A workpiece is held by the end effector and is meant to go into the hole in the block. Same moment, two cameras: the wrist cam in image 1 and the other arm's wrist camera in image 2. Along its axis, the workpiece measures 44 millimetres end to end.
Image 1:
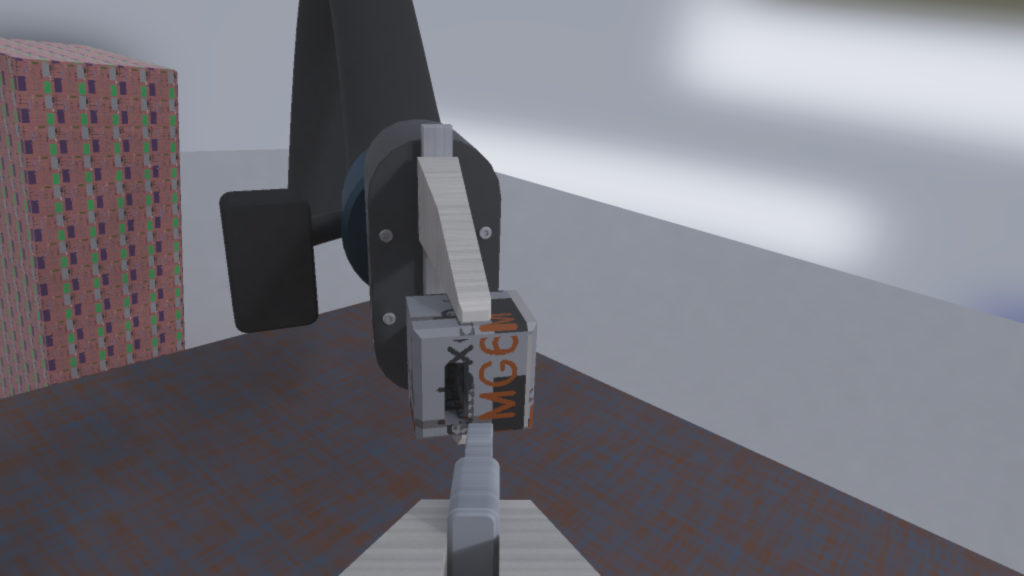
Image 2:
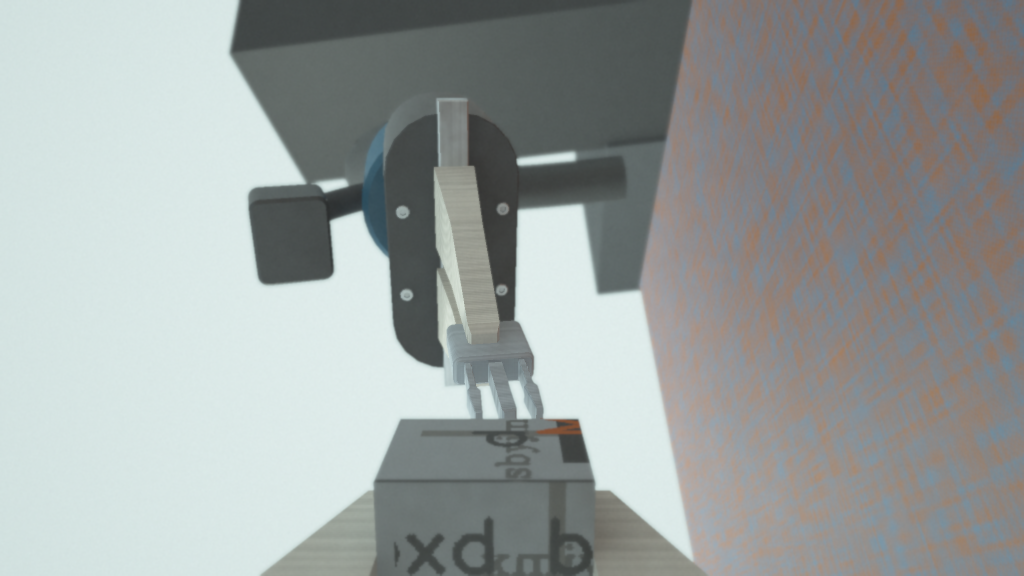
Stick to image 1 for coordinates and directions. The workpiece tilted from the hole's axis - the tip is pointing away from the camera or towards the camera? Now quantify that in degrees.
Away, 13°
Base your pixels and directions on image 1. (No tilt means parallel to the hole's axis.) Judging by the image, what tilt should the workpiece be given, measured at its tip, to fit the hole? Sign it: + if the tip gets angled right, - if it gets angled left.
-9°
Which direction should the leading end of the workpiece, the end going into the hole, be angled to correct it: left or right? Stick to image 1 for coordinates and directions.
left
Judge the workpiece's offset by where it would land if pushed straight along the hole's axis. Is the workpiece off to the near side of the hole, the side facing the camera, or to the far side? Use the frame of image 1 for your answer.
far
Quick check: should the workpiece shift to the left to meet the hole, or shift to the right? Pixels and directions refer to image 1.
It should shift to the left.
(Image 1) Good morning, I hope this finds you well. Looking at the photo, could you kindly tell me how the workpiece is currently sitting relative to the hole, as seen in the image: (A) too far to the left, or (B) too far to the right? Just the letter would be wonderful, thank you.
B
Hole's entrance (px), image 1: (456, 394)
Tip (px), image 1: (480, 456)
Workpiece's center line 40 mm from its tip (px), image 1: (473, 558)
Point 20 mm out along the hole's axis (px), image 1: (469, 435)
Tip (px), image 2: (509, 420)
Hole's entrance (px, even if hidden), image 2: (502, 468)
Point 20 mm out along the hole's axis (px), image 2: (503, 426)
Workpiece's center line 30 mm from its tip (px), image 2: (490, 357)
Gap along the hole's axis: 26.9 mm
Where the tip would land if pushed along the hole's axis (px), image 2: (509, 475)
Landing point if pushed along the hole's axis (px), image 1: (461, 398)
